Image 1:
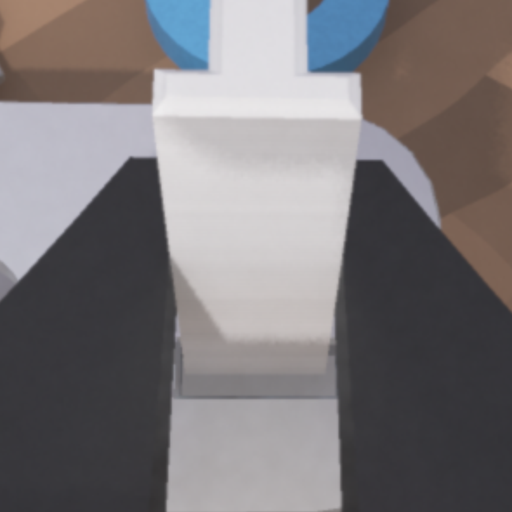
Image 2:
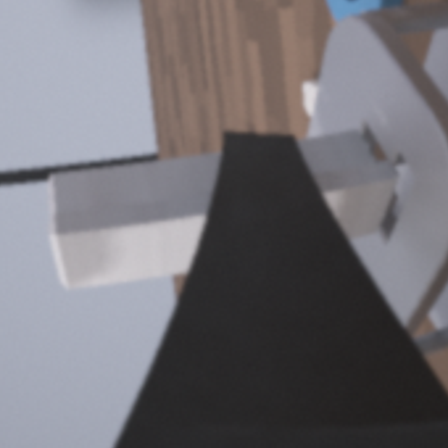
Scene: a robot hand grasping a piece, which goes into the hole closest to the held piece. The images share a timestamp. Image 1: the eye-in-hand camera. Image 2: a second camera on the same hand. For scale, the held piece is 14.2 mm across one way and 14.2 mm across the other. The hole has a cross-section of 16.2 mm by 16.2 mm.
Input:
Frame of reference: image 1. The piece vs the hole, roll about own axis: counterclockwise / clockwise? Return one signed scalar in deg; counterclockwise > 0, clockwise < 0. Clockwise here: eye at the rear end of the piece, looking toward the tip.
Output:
0
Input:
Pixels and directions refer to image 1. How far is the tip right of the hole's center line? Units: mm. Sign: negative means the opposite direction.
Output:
-0.4
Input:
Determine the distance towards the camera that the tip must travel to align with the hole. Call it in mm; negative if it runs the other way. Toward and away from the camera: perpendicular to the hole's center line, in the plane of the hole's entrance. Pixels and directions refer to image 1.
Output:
0.7
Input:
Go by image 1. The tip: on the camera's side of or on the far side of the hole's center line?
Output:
far side
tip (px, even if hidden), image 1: (255, 313)
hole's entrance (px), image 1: (259, 320)
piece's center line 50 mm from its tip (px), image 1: (258, 37)
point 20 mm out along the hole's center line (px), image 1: (261, 236)
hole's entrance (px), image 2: (377, 174)
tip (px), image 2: (374, 172)
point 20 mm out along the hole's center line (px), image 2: (261, 197)
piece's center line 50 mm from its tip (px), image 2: (63, 223)
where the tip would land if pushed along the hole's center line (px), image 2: (375, 172)
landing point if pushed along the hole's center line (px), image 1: (255, 314)
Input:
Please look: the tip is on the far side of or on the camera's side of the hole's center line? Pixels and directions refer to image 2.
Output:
far side
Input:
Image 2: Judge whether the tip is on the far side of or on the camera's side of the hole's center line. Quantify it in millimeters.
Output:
far side, 0.8 mm
